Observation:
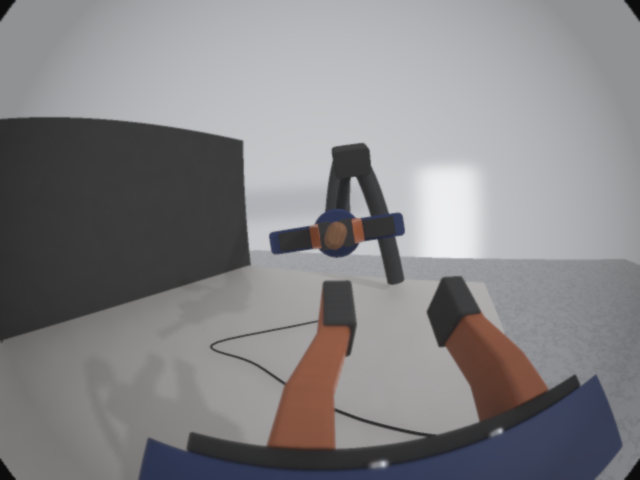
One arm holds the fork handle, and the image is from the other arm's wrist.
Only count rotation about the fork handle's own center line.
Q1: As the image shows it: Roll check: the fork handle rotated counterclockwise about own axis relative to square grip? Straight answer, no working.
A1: No

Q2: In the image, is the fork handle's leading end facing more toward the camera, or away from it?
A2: Toward
